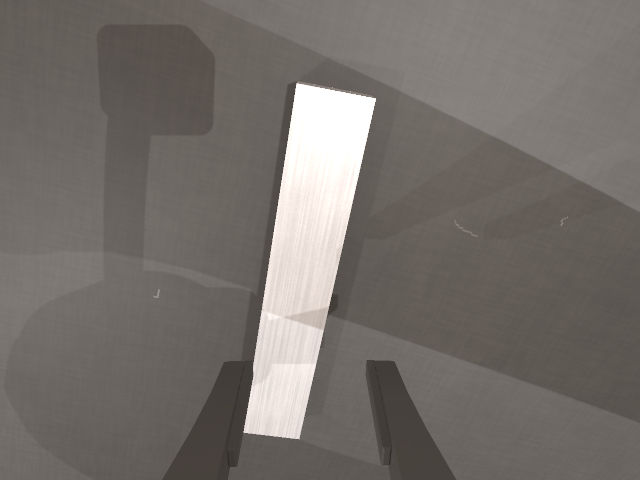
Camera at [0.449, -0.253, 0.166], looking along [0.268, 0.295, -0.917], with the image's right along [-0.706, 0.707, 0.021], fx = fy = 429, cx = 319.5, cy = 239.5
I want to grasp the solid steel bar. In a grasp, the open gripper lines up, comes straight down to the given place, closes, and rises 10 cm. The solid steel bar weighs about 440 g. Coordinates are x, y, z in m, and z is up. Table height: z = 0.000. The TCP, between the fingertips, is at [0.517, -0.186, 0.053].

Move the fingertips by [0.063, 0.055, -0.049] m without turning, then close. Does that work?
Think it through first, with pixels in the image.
Open fingertips: [264, 432] and [336, 432]
Their height above the table: 0.004 m
Way in: clear.
Between the pads: nothing. They close 0.002 m to the side of it.
Answer: No.
